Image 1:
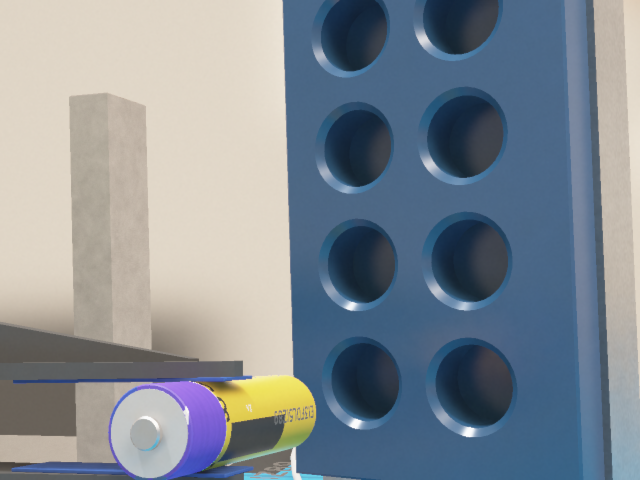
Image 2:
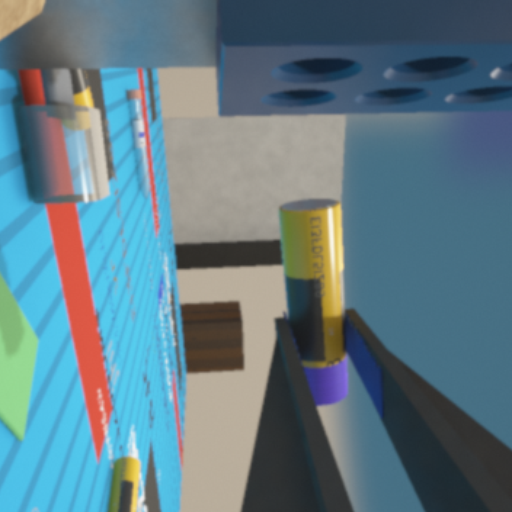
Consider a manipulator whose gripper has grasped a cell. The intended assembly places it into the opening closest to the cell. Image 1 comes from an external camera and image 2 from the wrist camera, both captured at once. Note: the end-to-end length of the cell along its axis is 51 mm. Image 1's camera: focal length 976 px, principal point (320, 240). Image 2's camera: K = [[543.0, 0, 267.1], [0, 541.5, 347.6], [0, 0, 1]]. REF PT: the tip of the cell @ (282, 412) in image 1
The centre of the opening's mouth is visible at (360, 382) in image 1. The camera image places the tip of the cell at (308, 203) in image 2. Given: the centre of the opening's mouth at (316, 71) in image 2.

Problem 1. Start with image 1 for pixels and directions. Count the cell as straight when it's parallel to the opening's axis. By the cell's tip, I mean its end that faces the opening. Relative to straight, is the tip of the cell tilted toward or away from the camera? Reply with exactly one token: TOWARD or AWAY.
AWAY
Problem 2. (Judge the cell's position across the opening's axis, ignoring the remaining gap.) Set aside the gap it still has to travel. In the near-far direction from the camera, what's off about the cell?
It's too far from the camera.
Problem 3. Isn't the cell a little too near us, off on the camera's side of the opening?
No
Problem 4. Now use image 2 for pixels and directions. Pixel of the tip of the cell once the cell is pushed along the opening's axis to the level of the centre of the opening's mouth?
(306, 70)
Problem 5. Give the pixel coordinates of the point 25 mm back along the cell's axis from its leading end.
(315, 305)
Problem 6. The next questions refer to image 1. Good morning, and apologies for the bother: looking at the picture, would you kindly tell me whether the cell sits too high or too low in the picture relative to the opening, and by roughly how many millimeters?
Too low, by 2.2 mm
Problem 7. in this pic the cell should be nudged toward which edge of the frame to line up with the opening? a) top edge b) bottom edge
a
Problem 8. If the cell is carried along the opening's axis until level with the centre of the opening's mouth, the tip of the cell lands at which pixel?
(356, 394)
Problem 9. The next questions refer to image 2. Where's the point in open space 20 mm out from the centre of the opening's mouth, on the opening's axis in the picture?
(318, 166)
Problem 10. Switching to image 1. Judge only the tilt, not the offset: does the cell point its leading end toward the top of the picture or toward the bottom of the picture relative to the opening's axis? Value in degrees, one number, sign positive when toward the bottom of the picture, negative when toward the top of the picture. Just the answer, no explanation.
2
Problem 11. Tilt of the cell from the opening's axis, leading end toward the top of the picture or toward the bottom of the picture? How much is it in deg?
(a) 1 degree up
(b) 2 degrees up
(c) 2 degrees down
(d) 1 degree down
c
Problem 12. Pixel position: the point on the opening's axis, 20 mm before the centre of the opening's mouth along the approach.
(310, 394)
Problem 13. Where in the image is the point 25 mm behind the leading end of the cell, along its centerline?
(224, 421)
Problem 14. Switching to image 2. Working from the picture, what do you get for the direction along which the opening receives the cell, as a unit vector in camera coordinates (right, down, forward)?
[-0.04, -0.97, -0.22]
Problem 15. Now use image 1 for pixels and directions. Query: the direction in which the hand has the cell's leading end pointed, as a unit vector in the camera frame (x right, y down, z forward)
[0.36, 0.10, 0.93]
